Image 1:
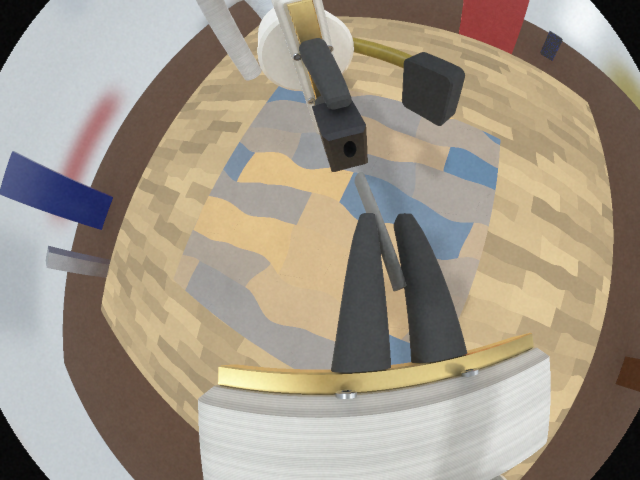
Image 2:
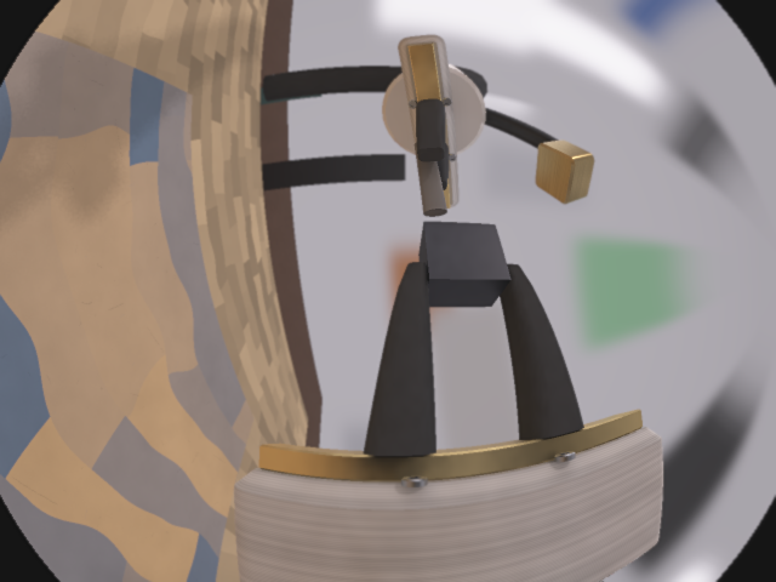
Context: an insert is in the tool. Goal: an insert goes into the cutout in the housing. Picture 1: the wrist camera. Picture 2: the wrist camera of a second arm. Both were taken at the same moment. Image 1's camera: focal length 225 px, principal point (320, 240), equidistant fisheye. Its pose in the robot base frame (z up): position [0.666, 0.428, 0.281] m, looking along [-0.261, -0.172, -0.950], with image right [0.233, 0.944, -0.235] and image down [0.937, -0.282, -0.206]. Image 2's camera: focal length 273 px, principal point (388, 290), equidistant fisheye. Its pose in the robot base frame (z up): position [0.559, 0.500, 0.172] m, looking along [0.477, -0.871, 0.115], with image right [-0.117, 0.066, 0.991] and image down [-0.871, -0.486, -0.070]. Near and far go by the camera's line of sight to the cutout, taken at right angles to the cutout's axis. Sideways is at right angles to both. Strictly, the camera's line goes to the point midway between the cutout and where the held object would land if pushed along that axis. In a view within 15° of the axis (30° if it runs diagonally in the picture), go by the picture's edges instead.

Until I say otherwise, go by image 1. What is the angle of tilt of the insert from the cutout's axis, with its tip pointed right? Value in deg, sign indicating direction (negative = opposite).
-2

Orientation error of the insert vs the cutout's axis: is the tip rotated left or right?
Left

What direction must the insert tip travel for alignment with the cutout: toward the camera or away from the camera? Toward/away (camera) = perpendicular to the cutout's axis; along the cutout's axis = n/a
Toward

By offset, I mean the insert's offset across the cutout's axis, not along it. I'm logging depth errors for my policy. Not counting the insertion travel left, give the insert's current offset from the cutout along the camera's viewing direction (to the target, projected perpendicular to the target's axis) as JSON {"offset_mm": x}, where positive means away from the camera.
{"offset_mm": 8}

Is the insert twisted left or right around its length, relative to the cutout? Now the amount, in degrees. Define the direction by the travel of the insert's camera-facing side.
11 degrees right
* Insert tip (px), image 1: (359, 178)
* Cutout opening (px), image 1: (349, 149)
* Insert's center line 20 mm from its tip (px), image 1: (376, 222)
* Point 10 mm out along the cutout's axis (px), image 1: (357, 168)
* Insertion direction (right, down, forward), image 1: [-0.20, -0.91, 0.37]
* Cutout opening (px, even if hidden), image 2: (461, 234)
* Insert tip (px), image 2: (435, 212)
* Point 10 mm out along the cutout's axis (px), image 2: (456, 213)
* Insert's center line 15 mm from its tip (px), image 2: (430, 184)
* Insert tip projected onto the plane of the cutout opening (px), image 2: (438, 232)
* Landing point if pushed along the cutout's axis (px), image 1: (352, 161)

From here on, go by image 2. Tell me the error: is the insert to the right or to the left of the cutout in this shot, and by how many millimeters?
To the left, 7 millimeters
